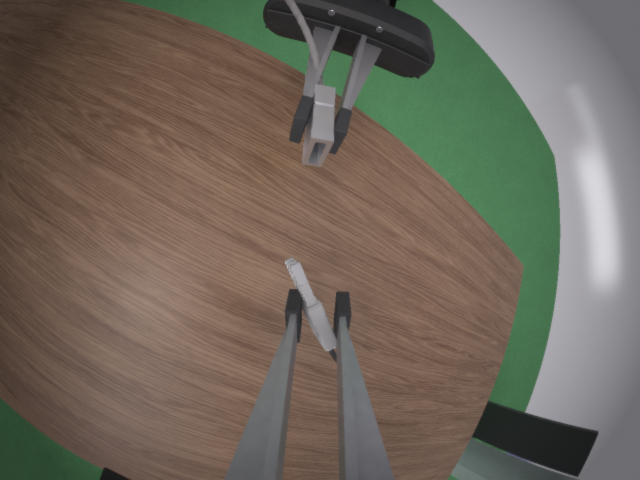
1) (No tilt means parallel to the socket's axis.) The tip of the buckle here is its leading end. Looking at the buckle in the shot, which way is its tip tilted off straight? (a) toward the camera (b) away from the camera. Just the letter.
a
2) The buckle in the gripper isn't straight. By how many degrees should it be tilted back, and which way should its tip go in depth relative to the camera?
20°, tip away from the camera
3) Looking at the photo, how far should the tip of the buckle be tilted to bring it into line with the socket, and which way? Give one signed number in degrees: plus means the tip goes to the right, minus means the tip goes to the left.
25°
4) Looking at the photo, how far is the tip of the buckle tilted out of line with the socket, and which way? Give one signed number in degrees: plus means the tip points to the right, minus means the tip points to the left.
-25°
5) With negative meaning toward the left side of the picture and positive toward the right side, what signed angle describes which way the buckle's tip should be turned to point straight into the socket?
+25°
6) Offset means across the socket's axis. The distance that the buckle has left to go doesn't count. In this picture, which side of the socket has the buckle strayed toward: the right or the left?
It has strayed toward the left.
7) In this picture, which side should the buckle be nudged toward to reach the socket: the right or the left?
It should be nudged toward the right.
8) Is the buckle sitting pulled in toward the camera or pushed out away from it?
Pushed out away from the camera, 6.2 mm.
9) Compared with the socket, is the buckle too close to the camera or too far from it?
Too far
